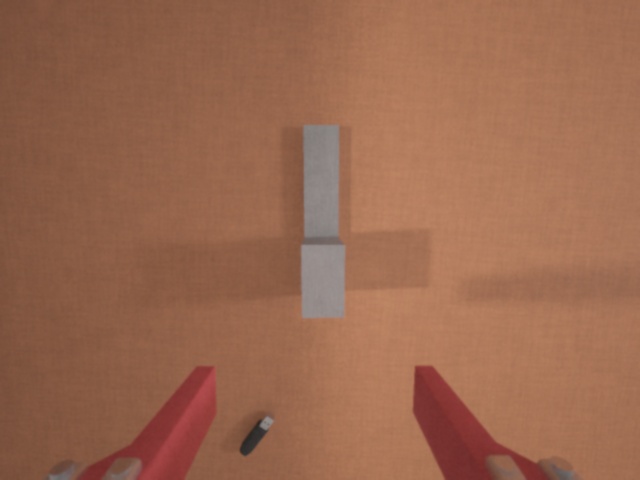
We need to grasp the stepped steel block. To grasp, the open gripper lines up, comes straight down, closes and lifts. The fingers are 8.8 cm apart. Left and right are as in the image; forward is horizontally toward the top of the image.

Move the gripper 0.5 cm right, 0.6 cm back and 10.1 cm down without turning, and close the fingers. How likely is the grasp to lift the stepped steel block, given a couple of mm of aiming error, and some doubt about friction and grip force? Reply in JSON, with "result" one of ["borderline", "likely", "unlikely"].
{"result": "borderline"}

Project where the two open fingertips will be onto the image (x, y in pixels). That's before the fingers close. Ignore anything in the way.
(266, 317) and (376, 317)

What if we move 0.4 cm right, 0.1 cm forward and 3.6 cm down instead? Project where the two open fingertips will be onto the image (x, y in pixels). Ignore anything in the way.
(245, 348) and (399, 348)

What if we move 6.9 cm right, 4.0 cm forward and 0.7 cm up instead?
(375, 307) and (589, 307)

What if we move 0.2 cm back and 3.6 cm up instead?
(176, 469) and (451, 467)

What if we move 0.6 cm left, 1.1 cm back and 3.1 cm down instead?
(225, 373) and (383, 372)

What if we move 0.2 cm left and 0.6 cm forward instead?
(211, 378) and (410, 377)

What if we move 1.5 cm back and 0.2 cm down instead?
(218, 418) and (410, 417)

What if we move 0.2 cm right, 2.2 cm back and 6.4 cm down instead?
(253, 360) and (382, 359)

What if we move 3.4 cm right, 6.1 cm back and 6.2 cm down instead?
(301, 416) and (428, 415)
